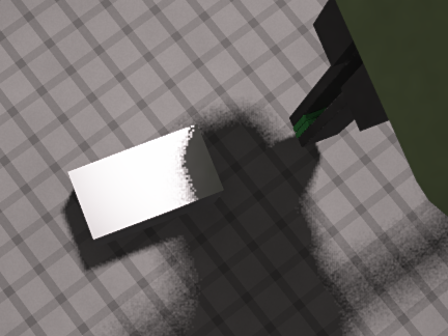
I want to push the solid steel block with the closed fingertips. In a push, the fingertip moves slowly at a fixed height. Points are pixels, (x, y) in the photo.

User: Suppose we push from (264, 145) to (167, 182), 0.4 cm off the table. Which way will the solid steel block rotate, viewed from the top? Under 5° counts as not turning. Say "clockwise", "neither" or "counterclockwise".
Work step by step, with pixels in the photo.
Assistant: In the photo, it goes mostly left.
The center of mass is at (145, 188). Projected to the push's height, it's at (144, 192).
The push's line passes through the center of mass.
Pushing left, through the center of mass, slides it with almost no turn.
Answer: neither
